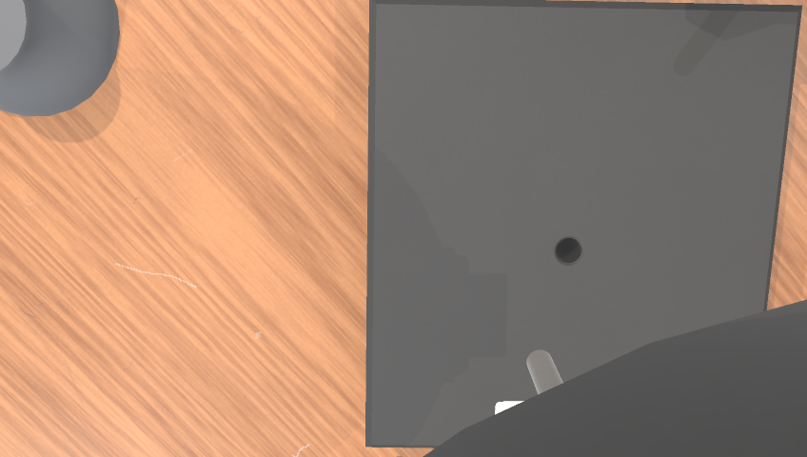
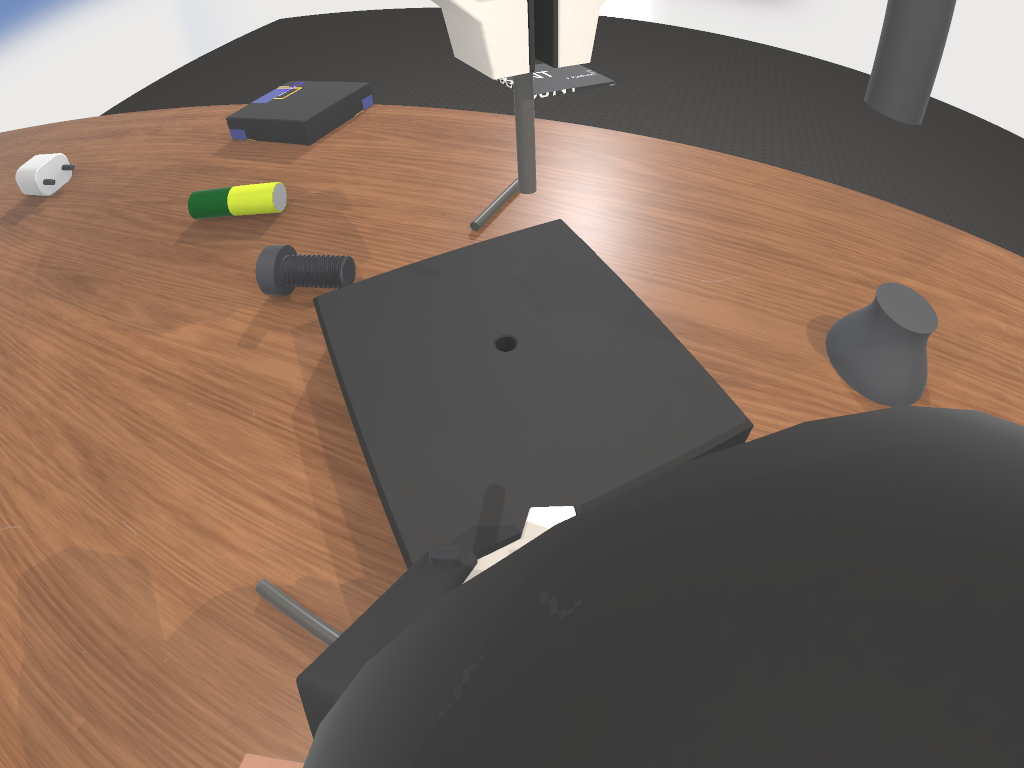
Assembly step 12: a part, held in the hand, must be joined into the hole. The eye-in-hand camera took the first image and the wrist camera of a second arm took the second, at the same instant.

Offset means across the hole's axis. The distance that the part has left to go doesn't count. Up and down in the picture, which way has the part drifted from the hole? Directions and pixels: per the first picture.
Down

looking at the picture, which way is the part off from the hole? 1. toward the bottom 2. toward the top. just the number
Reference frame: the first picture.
1

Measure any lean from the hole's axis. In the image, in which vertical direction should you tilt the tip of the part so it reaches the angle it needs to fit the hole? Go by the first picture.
Down

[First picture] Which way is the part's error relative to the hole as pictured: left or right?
Left

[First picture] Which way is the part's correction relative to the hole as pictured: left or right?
Right
